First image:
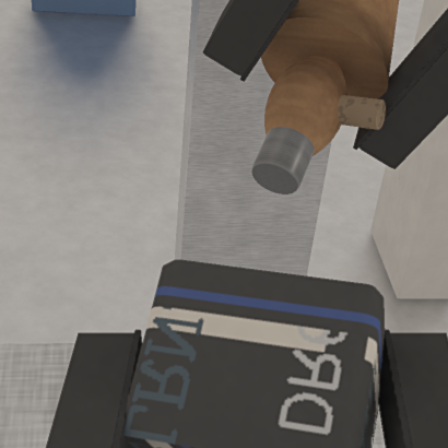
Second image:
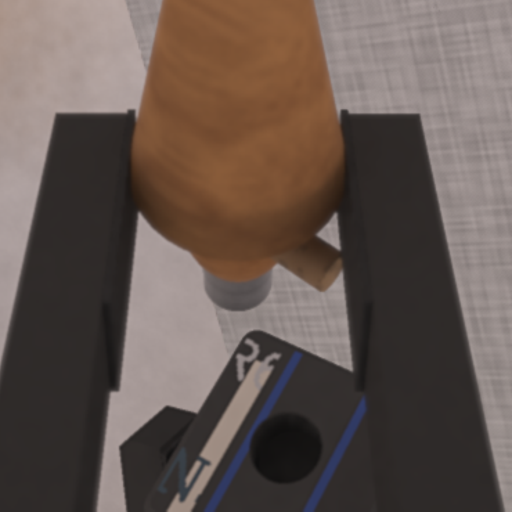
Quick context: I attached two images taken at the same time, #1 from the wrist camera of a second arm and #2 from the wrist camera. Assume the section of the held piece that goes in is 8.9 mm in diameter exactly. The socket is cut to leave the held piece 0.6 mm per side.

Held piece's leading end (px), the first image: x=274, y=179
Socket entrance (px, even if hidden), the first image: x=281, y=314
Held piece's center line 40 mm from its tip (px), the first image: x=346, y=15
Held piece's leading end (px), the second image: x=237, y=282
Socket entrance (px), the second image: x=285, y=447
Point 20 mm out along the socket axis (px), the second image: x=263, y=389
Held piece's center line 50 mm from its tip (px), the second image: x=238, y=21
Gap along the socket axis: 27.8 mm
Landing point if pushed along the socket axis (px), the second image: x=271, y=372
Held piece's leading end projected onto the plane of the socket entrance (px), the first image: x=242, y=328
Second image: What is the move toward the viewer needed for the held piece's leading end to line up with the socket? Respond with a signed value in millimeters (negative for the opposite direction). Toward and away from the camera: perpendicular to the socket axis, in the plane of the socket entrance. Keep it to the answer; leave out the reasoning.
+11.6
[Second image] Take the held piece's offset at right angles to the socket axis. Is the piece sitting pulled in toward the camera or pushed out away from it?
Pushed out away from the camera, 11.6 mm.
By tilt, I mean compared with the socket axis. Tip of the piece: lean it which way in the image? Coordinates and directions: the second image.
Right
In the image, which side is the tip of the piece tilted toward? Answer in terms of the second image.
Left
